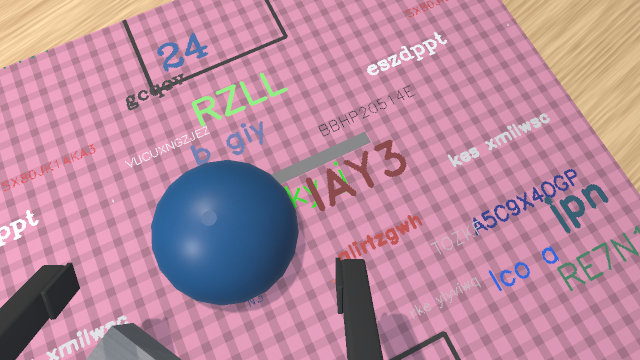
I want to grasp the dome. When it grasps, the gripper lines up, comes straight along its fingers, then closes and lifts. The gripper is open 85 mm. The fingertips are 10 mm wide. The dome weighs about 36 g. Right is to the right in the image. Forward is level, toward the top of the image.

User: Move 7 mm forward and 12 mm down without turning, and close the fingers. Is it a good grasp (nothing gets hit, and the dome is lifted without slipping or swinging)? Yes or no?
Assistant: No
